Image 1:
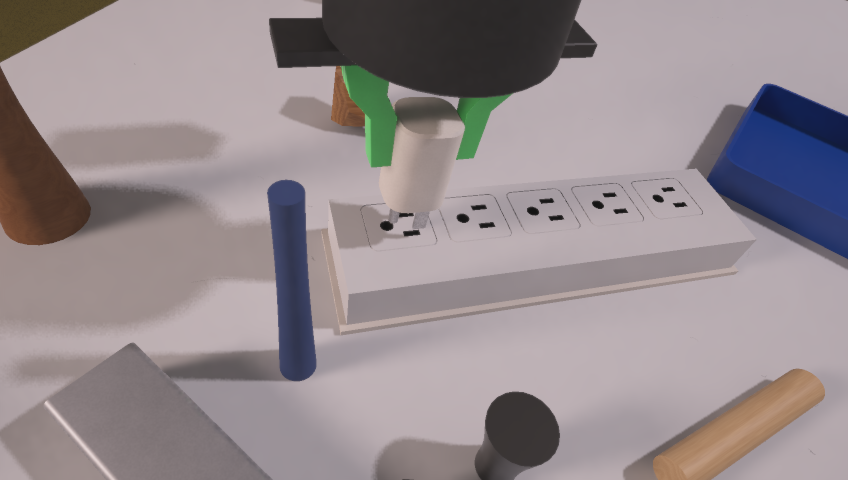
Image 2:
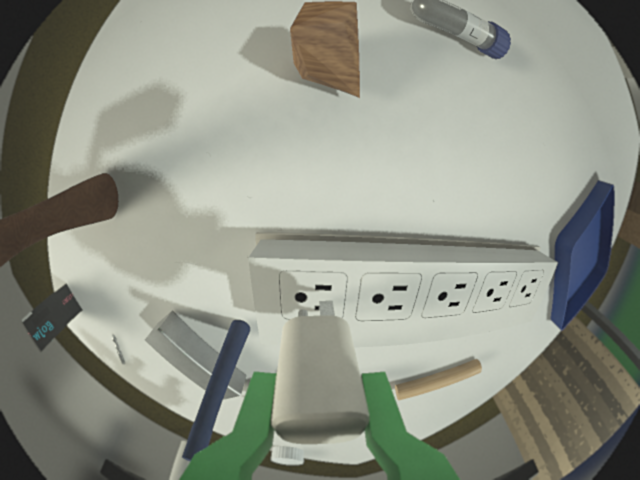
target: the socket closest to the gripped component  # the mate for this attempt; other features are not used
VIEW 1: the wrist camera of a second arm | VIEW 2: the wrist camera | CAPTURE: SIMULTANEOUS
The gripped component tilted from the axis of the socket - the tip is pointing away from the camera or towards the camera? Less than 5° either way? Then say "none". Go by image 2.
none
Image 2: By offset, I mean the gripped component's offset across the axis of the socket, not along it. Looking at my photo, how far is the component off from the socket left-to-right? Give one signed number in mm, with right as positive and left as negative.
+1.4 mm
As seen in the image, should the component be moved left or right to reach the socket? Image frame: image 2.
Left
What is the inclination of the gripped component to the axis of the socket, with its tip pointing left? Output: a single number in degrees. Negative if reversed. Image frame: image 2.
+2
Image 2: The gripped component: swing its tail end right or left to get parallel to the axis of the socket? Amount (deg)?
2° left
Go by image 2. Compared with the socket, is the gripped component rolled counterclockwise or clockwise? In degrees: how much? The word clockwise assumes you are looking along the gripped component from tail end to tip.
2° counterclockwise
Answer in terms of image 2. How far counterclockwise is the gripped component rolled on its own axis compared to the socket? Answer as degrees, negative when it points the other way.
+2
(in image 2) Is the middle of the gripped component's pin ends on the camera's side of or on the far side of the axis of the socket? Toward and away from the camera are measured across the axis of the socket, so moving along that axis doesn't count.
Far side
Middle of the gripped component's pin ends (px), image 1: (404, 219)
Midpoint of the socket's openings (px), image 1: (398, 224)
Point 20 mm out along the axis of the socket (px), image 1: (403, 195)
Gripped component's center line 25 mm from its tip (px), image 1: (413, 180)
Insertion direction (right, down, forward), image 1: [-0.14, 0.65, 0.74]
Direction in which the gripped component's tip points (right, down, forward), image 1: [-0.18, 0.66, 0.73]
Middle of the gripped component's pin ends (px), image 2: (315, 312)
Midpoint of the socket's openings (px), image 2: (312, 297)
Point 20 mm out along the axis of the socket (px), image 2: (311, 324)
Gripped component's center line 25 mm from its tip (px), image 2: (316, 350)
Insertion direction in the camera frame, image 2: [0.00, -0.38, 0.92]
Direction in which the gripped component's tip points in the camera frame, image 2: [-0.04, -0.38, 0.92]
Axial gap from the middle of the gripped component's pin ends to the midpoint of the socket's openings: 7.2 mm
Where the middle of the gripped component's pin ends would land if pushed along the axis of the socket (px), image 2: (315, 303)
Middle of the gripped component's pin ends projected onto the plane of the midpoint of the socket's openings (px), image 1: (402, 229)
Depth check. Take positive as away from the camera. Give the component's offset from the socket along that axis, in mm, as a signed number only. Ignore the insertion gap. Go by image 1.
-2.7
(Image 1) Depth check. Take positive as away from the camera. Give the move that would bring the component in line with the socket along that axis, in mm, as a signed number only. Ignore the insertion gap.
+2.7
